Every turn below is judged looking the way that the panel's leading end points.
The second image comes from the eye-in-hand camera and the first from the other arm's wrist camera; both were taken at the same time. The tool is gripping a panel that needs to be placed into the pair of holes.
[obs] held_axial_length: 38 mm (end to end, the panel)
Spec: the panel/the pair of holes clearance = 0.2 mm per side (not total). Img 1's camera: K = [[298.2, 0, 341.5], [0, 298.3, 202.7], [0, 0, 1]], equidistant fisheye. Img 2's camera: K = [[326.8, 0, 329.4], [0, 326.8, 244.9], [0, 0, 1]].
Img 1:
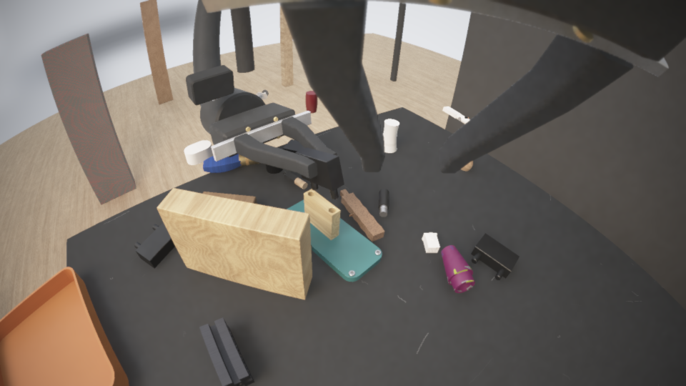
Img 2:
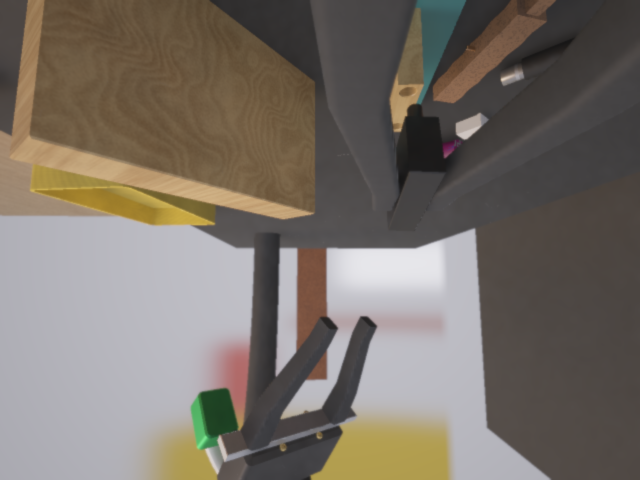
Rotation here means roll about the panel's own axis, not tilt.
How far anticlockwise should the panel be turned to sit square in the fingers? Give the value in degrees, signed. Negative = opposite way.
0
